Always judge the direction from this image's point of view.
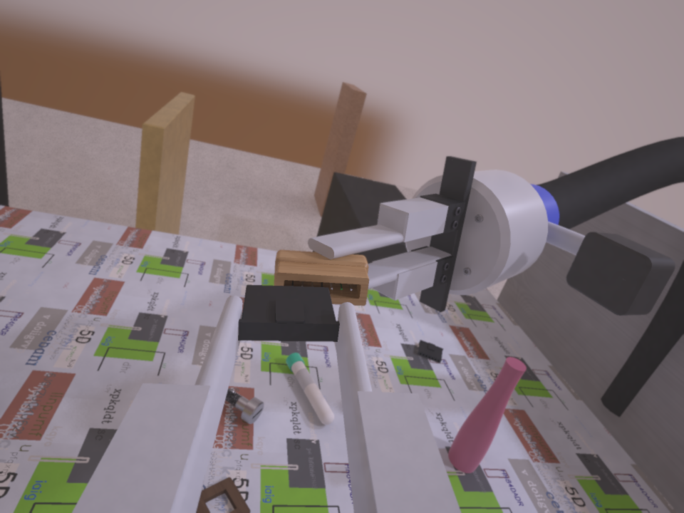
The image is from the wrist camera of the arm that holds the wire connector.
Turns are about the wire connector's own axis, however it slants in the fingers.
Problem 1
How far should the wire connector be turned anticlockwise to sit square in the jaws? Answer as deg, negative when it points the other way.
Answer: 0
